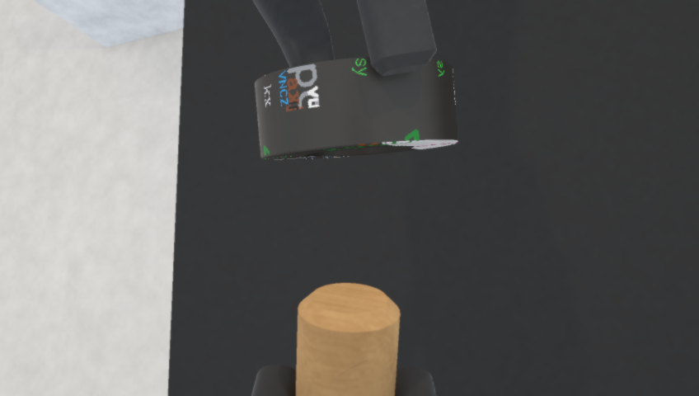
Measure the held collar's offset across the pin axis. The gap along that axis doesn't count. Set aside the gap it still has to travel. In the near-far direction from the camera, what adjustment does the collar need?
Move it nearer the camera.
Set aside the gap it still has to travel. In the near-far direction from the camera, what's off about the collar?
It's too far from the camera.
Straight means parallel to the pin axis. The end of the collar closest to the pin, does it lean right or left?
It leans right.
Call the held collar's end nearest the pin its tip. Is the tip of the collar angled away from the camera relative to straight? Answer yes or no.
no
